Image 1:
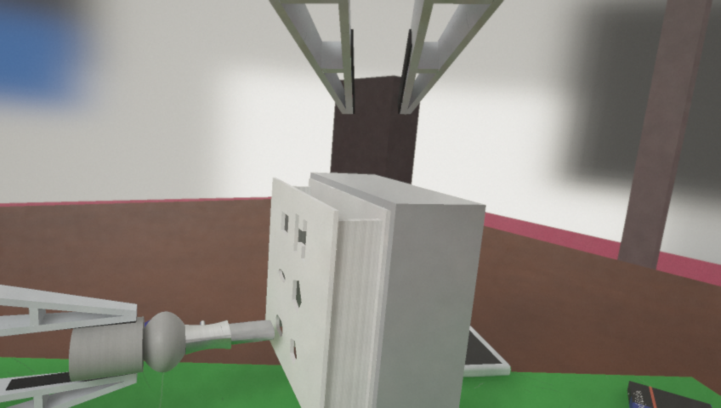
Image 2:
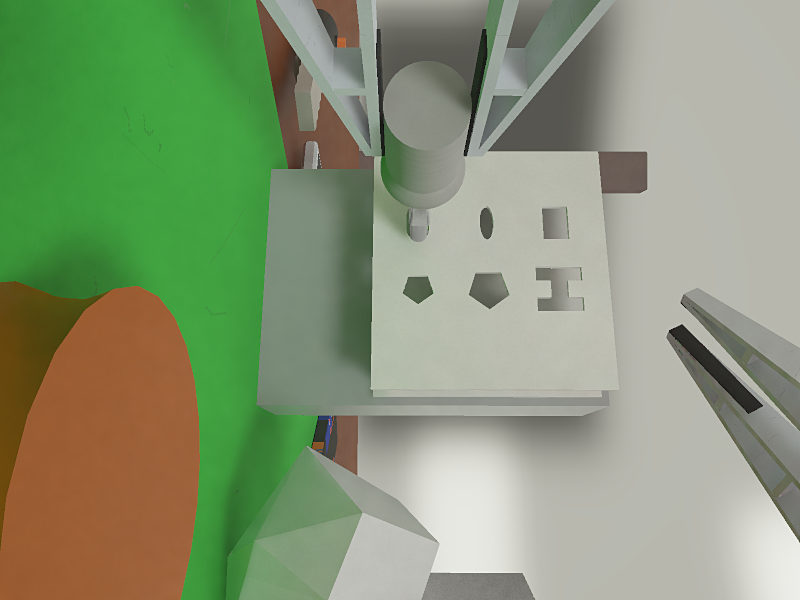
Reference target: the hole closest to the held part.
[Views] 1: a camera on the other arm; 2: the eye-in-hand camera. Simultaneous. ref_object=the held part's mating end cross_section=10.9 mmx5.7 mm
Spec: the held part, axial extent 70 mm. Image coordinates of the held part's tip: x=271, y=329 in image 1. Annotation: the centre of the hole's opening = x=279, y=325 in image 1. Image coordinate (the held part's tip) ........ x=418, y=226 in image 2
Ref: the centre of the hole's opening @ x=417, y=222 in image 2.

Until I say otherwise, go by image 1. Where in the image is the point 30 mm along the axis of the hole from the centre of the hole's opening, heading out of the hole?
x=205, y=333
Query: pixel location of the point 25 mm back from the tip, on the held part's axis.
x=208, y=336
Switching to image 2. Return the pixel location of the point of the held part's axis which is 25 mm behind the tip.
x=420, y=193
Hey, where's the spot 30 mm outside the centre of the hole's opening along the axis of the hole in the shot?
x=420, y=181
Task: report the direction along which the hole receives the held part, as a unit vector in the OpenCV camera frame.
[0.00, 0.27, 0.96]
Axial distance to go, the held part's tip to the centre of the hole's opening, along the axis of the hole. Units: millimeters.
4 mm
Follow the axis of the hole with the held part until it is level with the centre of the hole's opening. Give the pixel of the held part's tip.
x=418, y=231
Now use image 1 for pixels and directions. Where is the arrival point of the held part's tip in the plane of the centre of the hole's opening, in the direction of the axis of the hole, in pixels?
x=280, y=328
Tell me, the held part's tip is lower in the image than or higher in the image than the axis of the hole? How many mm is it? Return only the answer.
1 mm lower
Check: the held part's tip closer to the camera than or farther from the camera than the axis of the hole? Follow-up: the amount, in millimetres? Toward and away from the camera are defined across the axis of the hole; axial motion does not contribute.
3 mm closer
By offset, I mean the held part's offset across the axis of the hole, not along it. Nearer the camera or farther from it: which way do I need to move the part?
Farther from it.
